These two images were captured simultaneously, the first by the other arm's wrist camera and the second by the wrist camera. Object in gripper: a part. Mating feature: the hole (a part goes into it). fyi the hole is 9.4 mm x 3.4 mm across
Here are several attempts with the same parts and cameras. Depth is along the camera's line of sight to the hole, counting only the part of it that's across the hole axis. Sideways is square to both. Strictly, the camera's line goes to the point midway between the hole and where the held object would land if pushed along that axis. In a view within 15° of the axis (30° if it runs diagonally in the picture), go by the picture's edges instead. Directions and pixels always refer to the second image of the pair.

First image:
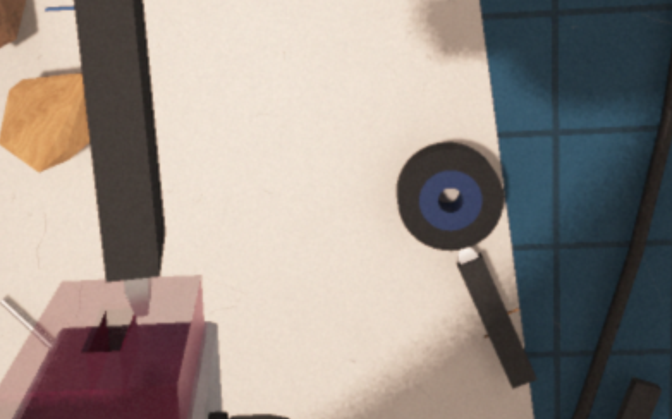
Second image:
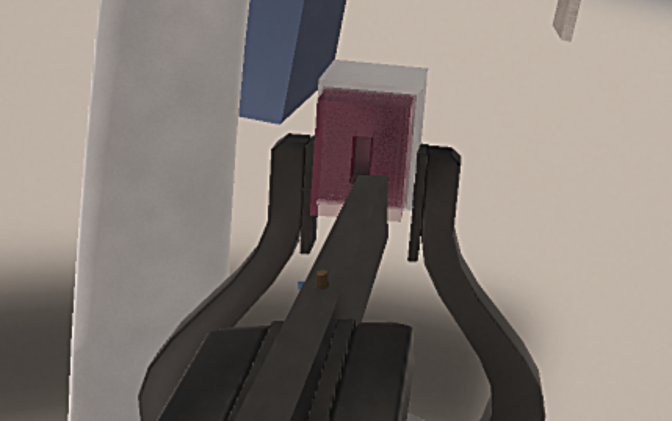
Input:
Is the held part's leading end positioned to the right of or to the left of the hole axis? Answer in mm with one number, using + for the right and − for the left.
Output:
5
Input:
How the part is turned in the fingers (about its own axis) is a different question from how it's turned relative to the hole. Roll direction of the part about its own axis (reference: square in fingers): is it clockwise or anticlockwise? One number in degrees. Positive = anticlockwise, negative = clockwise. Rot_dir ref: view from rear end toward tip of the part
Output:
0
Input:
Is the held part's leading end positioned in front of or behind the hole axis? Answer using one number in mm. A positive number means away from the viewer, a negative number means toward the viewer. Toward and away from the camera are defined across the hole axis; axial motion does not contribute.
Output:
3
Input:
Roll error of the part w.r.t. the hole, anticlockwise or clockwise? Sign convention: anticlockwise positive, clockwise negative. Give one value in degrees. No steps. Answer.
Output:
6
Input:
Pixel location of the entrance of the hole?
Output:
(359, 162)

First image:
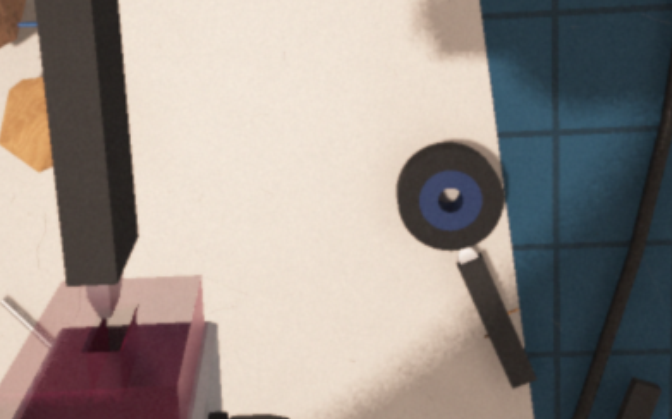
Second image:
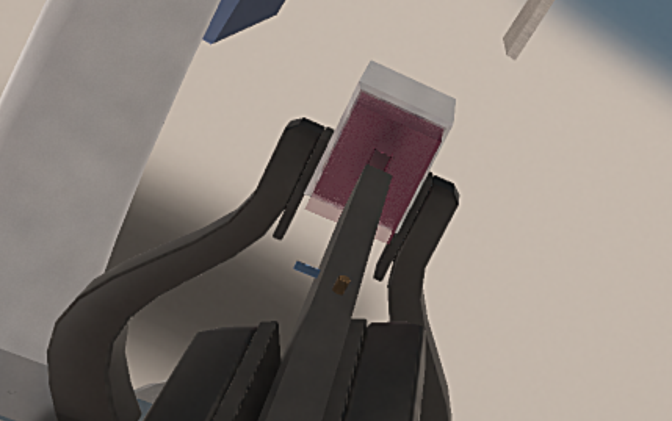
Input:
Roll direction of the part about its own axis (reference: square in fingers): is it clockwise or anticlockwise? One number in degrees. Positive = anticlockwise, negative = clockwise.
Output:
-26
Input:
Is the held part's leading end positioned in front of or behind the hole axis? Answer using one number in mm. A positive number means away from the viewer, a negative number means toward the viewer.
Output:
0
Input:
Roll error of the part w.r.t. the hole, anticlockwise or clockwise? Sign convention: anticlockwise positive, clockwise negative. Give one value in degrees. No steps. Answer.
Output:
0
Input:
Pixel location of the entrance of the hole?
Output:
(372, 175)

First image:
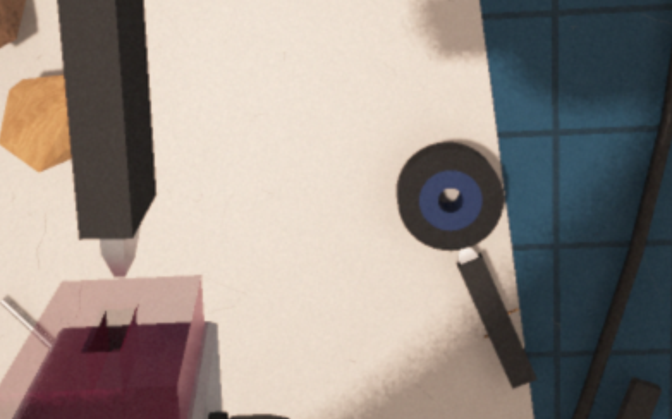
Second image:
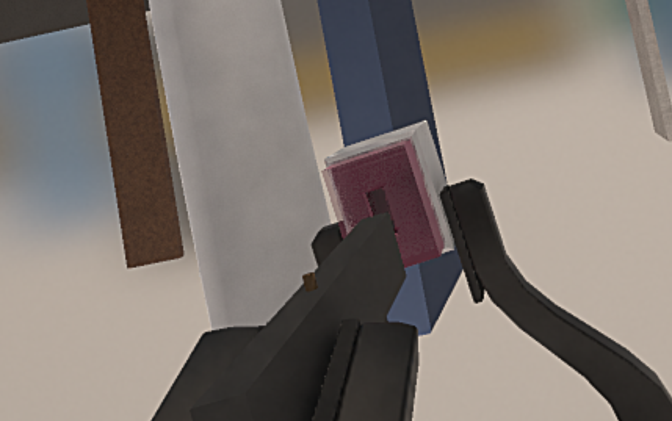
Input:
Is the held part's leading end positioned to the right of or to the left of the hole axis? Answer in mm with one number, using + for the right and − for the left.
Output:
4
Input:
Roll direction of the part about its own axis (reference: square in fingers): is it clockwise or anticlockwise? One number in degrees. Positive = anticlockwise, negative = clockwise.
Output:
16
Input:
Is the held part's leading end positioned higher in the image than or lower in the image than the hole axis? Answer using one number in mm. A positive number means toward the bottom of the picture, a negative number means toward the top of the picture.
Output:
2
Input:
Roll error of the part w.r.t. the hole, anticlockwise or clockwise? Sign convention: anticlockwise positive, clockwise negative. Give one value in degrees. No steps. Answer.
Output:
-2
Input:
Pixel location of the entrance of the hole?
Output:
(380, 213)
